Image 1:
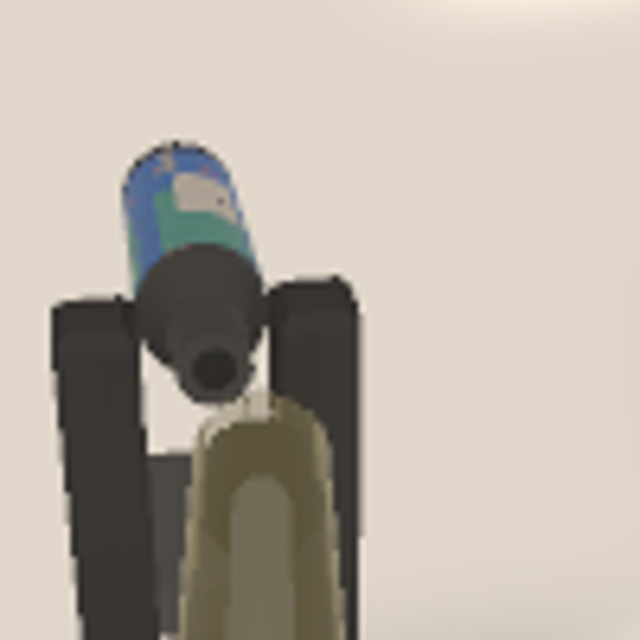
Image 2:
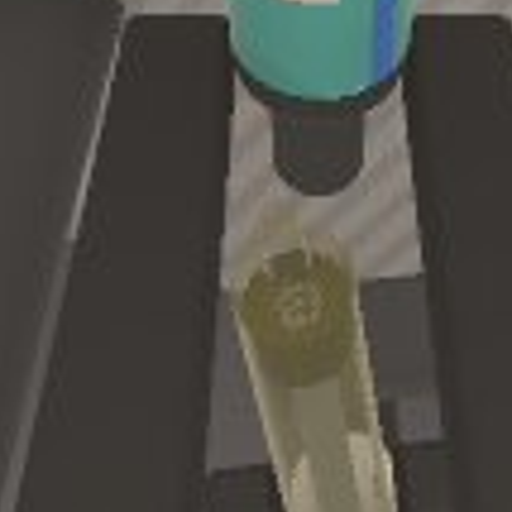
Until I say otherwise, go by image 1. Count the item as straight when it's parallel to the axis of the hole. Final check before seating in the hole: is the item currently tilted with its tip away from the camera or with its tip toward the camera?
It is tilted with its tip 3° away from the camera.
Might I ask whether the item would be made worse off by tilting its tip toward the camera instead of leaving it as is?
No
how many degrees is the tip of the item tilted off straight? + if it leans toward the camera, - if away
-3°
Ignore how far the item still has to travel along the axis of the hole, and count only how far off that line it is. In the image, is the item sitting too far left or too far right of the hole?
Right
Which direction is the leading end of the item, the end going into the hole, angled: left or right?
right
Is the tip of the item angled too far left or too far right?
Too far right
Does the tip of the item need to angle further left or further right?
Further left
